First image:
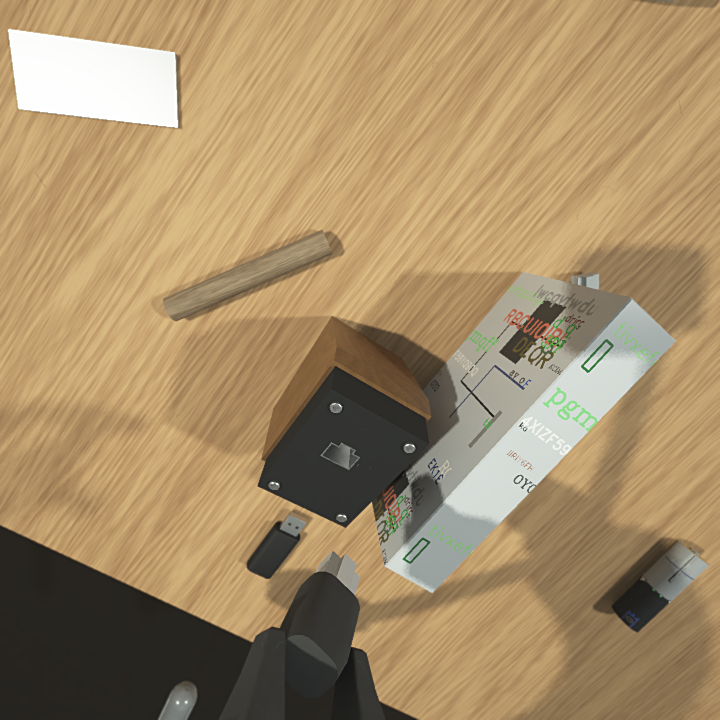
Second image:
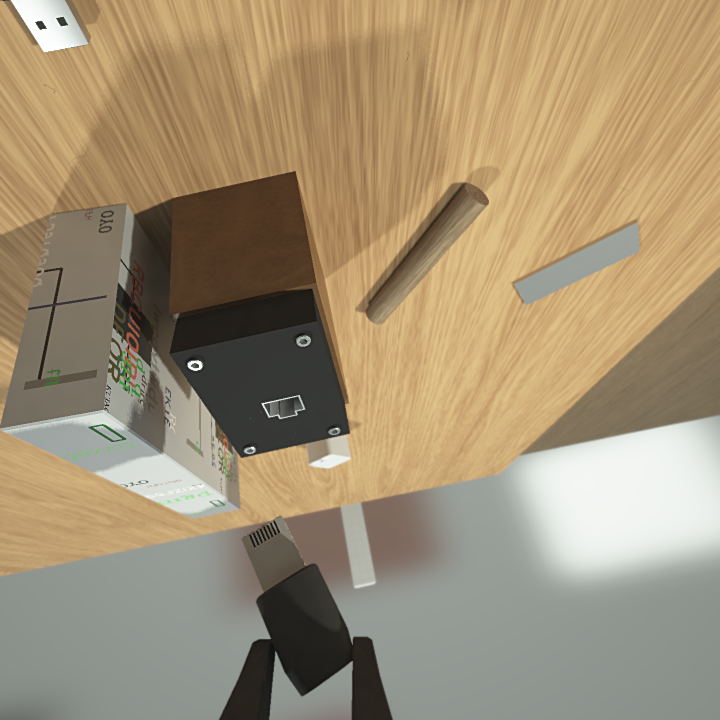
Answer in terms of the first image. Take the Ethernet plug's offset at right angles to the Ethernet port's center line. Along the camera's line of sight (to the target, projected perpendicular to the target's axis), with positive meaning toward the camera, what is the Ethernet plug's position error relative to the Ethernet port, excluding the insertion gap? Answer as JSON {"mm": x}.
{"mm": -6}

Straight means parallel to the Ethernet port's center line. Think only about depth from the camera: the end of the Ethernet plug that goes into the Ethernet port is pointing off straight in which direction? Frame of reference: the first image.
Away from the camera

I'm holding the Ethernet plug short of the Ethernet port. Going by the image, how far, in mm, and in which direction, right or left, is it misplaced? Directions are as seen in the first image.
4 mm, right

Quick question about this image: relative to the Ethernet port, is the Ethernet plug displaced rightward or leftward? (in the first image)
It's displaced rightward.

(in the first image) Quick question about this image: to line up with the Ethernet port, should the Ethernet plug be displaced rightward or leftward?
It should be displaced leftward.

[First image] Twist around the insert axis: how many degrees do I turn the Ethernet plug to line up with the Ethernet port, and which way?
6°, counterclockwise

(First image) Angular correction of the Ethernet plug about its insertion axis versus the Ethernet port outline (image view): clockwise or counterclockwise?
counterclockwise

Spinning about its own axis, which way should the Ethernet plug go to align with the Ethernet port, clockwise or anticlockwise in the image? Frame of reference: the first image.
It should go anticlockwise.

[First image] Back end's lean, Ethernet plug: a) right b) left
b
